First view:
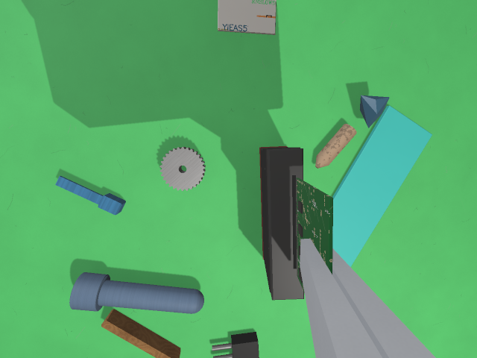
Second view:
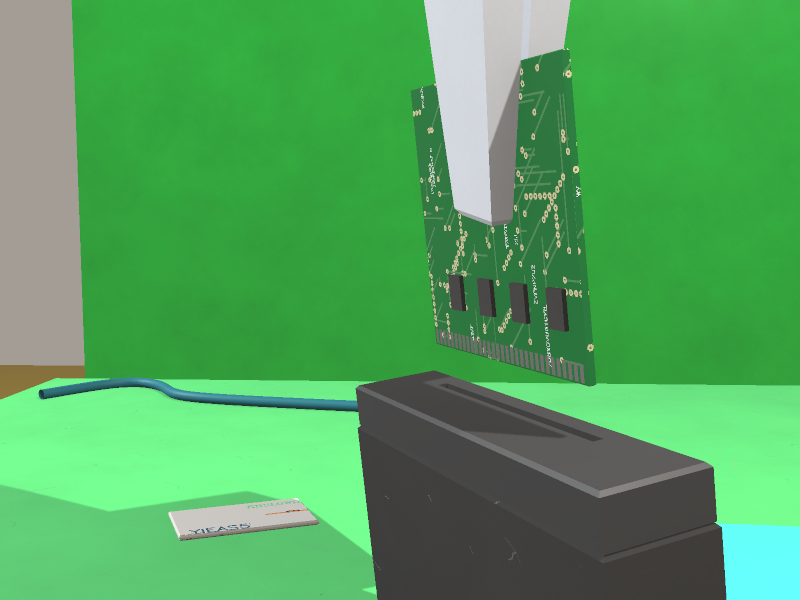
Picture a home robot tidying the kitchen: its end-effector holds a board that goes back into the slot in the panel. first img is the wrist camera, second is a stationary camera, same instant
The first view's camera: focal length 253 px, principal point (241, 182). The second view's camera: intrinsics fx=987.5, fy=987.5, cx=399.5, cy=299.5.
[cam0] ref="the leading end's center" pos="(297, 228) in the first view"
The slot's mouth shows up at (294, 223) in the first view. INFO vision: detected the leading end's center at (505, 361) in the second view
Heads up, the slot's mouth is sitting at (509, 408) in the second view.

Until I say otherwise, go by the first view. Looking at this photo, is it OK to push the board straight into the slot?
Yes. It's lined up and straight, so guide it straight in.
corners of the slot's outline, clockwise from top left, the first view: (292, 175), (295, 175), (296, 268), (293, 268)
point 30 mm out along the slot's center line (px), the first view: (305, 239)
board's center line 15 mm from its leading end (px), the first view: (303, 236)
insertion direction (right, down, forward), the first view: [0.01, -0.14, 0.99]
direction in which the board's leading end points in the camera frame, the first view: [0.01, -0.14, 0.99]
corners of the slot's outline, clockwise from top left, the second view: (438, 385), (447, 383), (602, 438), (591, 441)
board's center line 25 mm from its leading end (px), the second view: (494, 247)
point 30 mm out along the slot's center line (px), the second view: (496, 271)
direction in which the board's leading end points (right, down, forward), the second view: [0.10, 0.99, 0.13]
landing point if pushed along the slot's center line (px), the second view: (509, 408)
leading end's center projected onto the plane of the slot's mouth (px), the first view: (294, 223)
